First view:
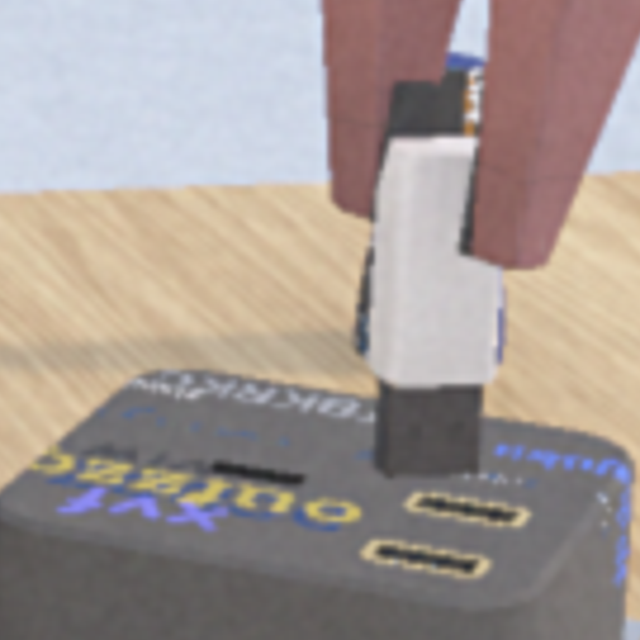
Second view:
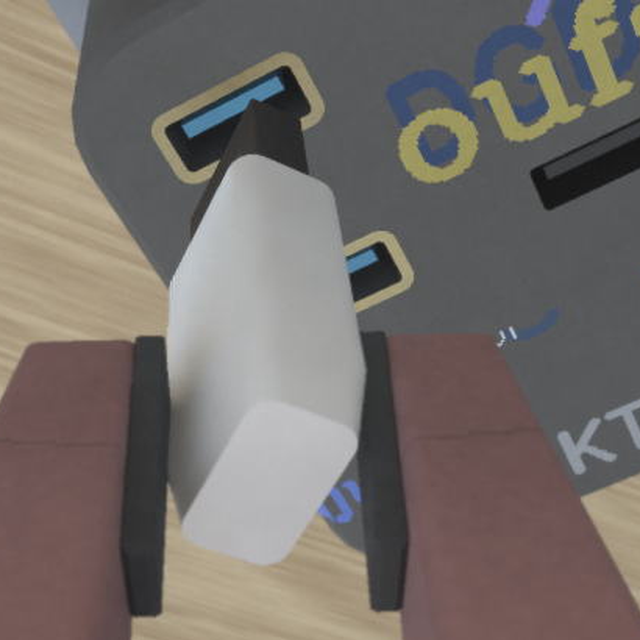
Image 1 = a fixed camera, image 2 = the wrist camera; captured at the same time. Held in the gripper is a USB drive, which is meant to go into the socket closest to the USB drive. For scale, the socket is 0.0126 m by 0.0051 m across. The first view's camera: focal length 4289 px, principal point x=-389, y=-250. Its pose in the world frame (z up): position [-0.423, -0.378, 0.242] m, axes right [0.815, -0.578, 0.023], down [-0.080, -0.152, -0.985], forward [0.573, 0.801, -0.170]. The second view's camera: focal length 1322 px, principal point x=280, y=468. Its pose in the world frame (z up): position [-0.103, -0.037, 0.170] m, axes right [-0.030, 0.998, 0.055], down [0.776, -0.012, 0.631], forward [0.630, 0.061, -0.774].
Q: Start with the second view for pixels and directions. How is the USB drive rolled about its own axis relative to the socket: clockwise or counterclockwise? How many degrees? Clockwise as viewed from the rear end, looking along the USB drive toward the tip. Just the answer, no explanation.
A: counterclockwise, 36°

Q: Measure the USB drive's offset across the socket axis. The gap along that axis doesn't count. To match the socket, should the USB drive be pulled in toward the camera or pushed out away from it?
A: Pushed out

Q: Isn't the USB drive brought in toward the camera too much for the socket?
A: Yes

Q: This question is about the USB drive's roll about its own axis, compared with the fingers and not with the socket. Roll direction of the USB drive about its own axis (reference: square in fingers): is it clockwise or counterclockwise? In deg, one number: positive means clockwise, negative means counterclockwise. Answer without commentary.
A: 27

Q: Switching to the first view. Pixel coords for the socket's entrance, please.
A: x=425, y=558

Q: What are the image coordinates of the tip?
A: x=425, y=470

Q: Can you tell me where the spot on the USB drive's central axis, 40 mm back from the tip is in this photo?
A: x=443, y=148

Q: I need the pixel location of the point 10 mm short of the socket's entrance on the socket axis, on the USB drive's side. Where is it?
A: x=430, y=479

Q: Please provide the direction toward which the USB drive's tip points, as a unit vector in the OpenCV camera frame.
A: [-0.02, 0.99, 0.17]

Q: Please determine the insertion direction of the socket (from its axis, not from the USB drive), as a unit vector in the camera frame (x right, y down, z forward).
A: [-0.02, 0.99, 0.17]

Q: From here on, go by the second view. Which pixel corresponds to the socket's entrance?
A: x=237, y=119

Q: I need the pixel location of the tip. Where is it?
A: x=244, y=170

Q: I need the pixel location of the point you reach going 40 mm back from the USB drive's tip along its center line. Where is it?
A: x=267, y=483

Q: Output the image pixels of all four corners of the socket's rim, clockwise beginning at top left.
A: x=161, y=128, x=287, y=62, x=314, y=111, x=190, y=174

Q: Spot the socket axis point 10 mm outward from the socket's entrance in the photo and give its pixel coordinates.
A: x=241, y=171

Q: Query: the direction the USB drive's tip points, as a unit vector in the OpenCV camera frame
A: [-0.06, -0.63, 0.77]

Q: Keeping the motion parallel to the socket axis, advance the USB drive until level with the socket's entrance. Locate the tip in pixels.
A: x=240, y=112

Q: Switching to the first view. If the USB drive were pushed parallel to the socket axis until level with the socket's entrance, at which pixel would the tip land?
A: x=420, y=559

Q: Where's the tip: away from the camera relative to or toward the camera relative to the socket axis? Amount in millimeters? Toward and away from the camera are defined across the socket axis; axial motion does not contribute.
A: toward, 0.4 mm
